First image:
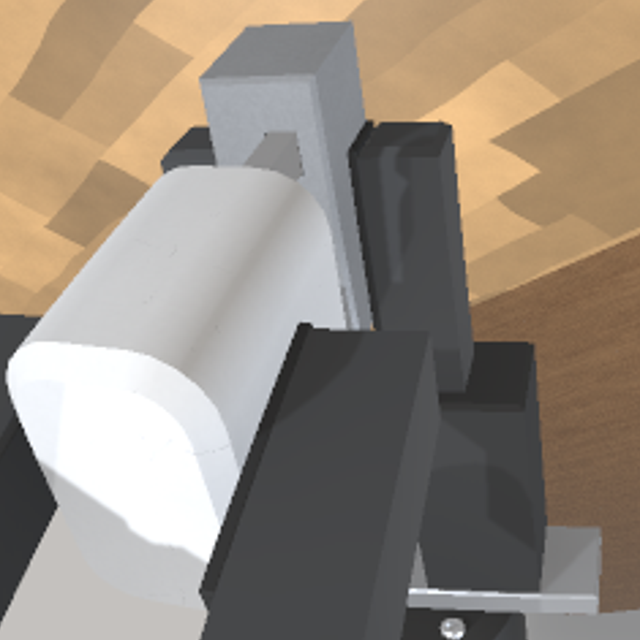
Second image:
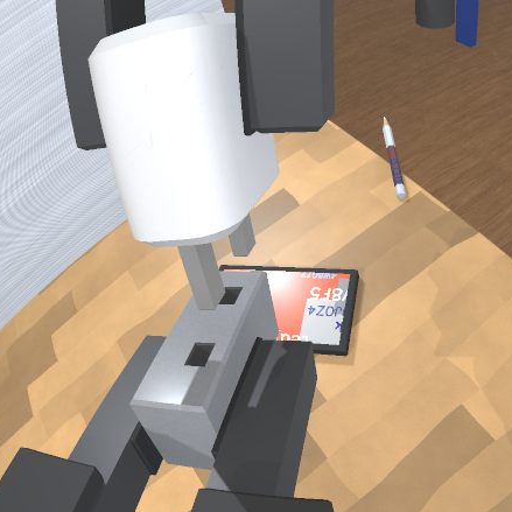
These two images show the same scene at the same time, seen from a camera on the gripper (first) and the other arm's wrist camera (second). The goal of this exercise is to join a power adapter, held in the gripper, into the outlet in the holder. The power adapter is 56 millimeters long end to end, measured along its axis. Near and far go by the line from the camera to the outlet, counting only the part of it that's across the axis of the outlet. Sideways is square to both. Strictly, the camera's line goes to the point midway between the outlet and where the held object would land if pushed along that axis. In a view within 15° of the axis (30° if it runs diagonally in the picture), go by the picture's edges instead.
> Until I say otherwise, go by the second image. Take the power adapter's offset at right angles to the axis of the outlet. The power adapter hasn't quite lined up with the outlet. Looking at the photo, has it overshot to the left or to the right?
It has overshot to the right.
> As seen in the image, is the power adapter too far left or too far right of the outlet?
Too far right
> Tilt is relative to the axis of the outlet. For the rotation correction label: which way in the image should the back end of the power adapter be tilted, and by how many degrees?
Right, 2°
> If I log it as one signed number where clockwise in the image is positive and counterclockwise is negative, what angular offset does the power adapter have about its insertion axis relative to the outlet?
2°
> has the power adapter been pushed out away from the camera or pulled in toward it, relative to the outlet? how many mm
pushed out away from the camera, 3.0 mm
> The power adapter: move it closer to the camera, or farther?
Closer
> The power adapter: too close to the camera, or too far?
Too far
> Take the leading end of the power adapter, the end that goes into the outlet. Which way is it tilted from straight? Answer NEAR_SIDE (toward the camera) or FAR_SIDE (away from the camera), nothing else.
NEAR_SIDE
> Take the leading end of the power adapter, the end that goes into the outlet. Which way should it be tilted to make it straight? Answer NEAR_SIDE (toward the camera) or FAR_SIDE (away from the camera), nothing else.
FAR_SIDE
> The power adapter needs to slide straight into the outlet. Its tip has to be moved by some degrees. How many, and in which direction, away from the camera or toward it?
2 degrees, away from the camera.
